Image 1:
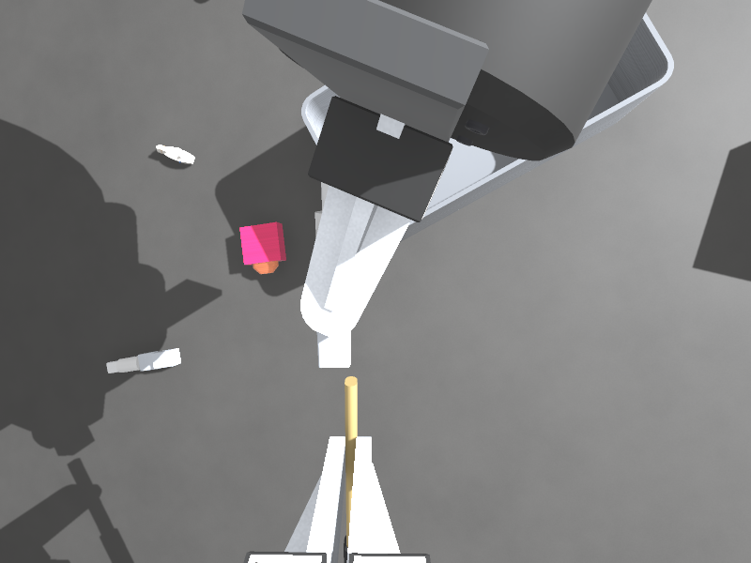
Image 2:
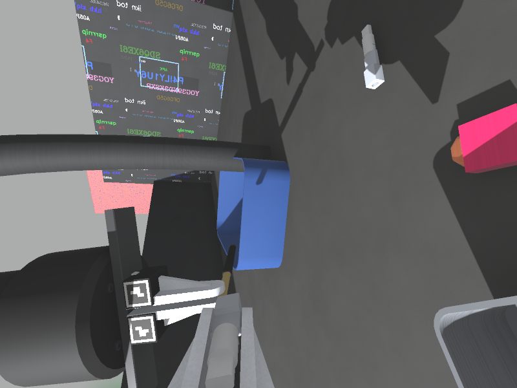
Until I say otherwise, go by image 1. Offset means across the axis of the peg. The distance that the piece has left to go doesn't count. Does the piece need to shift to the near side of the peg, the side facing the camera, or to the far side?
near
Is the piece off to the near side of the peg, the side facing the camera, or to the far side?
far
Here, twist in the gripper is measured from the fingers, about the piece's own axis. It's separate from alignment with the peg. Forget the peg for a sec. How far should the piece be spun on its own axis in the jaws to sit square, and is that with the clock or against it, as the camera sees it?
11 degrees with the clock
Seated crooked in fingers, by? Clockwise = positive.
-11°
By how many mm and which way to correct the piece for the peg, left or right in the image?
4.7 mm right
